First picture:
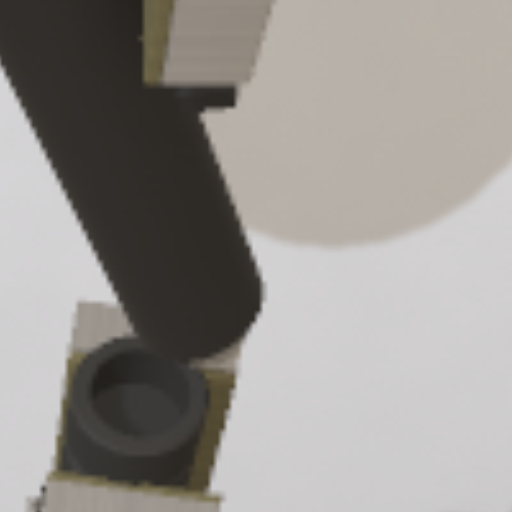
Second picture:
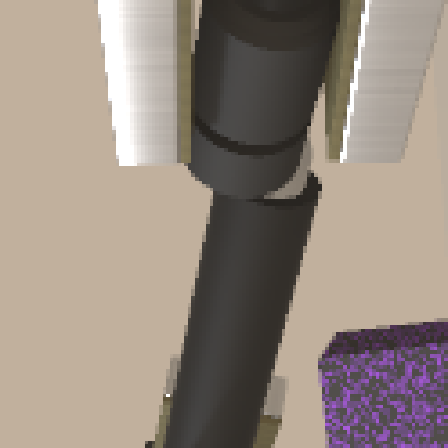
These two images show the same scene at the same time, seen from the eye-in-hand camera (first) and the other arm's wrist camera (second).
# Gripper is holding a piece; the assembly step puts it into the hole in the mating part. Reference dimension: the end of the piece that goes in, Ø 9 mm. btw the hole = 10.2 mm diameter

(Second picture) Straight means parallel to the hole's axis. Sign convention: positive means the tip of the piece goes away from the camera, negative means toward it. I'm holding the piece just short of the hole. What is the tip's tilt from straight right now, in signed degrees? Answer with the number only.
21
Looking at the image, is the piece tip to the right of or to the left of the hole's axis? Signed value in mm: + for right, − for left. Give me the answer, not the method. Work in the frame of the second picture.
4.1
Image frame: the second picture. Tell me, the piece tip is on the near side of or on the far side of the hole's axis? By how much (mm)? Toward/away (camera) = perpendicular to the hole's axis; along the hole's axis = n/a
far side, 7.1 mm
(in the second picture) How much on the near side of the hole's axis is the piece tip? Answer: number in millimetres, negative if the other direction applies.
-7.1
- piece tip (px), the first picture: (211, 337)
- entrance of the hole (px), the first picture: (140, 392)
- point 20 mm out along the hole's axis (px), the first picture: (163, 273)
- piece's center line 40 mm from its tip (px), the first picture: (98, 78)
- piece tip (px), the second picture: (280, 130)
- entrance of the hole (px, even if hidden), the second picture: (240, 150)
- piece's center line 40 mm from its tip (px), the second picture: (219, 396)
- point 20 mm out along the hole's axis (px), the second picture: (216, 257)
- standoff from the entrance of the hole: 3.2 mm
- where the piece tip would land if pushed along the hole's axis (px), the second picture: (285, 111)
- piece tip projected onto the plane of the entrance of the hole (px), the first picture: (207, 355)
